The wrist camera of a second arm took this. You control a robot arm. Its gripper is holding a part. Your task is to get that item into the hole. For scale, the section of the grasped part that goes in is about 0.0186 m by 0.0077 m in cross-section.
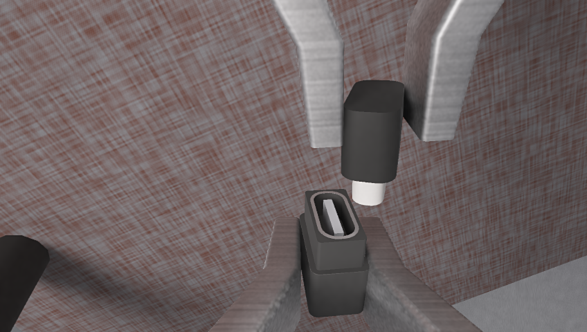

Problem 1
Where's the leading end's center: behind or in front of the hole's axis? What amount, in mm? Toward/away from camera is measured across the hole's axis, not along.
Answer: 5 mm behind

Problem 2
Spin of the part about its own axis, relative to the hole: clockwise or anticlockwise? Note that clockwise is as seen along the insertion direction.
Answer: Clockwise

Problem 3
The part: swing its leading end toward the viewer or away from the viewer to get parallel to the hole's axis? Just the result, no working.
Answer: Toward

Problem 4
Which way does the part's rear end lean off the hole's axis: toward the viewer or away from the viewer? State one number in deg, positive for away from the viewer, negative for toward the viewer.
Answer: -2.0

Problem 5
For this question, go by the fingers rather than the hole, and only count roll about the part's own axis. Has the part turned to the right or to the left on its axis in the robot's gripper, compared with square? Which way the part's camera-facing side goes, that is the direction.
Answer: Left

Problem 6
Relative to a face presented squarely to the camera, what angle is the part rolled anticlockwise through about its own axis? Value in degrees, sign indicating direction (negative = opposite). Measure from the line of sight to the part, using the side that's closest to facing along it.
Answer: -5.2

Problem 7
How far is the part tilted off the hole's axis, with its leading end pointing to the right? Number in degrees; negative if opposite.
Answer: 3.4

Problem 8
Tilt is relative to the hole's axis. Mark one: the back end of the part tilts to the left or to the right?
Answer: left
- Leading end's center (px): [370, 185]
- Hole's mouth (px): [333, 212]
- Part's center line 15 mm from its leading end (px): [373, 133]
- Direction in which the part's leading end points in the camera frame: [0.06, 0.87, 0.49]
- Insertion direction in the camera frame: [-0.01, 0.88, 0.48]

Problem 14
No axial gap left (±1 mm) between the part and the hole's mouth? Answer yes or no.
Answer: No
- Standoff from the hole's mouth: 7 mm
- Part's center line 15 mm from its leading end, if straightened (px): [377, 132]
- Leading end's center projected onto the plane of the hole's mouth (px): [368, 205]
